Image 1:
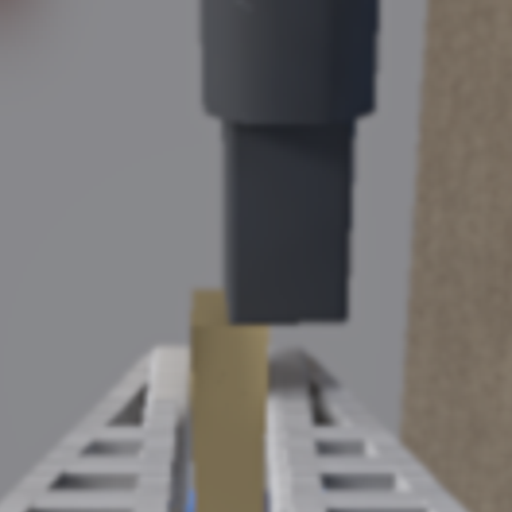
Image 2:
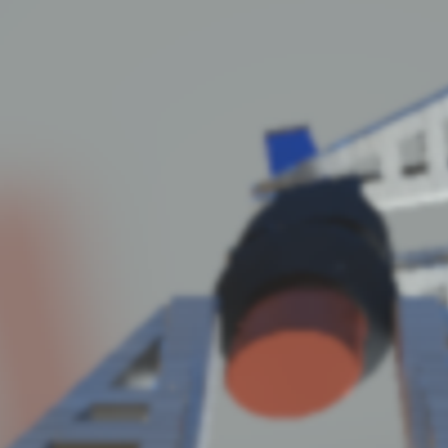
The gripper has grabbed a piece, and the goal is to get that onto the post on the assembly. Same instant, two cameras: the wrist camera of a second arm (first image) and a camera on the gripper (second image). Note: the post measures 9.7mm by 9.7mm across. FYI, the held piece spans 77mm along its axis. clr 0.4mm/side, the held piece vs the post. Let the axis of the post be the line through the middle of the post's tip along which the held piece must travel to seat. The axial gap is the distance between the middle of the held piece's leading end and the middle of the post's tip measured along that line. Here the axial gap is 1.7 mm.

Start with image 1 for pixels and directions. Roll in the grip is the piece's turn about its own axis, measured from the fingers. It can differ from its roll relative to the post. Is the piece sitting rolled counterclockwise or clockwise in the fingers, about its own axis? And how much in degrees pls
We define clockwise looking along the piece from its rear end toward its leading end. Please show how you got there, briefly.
Across its leading end, its midline runs from [225, 305] to [340, 302]
Square in the fingers, that would run from [226, 300] to [341, 306]
So it's rolled about 13° counterclockwise
Answer: Counterclockwise, 13 degrees
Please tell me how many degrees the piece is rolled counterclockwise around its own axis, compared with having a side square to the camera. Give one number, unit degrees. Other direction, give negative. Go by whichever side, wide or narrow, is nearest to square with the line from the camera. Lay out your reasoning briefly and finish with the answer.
Across its leading end, its midline runs from [225, 305] to [340, 302]
Square to the camera, that would run from [225, 302] to [341, 304]
So it's rolled about 6° counterclockwise
Answer: 6
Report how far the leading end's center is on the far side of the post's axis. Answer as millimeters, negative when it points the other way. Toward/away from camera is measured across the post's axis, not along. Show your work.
Image 1: leading end at [283, 303], post at [229, 307]
Image 2: leading end at [326, 222], post at [319, 261]
Let g be the gap along the axis, d the offset away from image 1's camera, and s the offset to the right in image 1
s ≈ 6.8 mm
In image 1 it looks 0.4 mm out along the axis: 0.88 g + 0.48 d - 0.01 s = 0.4
In image 2 it looks 2.8 mm across the axis (right is positive): -0.99 d + 0.12 s = 2.8
Solving: g = 1.6 mm, d = -2.0 mm
Answer: -2.0
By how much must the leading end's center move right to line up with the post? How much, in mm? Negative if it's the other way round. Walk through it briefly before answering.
Leading end at [283, 303], post at [229, 307]
Gap along the axis ≈ 1.7 mm
Pushed straight on, it lands at [283, 315]
Its miss has a component of 53.8 px right
Scale that way ≈ 7.96 px/mm
Offset = 53.8 / 7.96 = 6.8 mm
Answer: -6.8
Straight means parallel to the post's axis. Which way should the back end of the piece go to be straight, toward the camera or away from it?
Toward the camera, by 7°.
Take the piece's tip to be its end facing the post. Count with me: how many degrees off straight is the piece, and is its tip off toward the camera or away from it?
7 degrees, toward the camera.
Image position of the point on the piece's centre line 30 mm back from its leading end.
[287, 55]
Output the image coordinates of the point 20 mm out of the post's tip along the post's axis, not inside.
[229, 156]
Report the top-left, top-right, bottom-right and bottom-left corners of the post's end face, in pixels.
[192, 289], [266, 289], [269, 326], [190, 326]
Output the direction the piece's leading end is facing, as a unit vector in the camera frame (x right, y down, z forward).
[0.01, 0.91, 0.42]
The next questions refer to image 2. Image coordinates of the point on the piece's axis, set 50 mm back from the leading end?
[306, 306]
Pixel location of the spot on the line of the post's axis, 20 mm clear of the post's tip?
[327, 290]
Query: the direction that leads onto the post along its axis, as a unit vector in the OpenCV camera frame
[-0.07, -0.26, 0.96]
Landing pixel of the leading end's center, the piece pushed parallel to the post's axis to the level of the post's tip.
[325, 220]
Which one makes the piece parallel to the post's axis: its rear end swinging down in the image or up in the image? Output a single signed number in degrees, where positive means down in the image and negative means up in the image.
-1
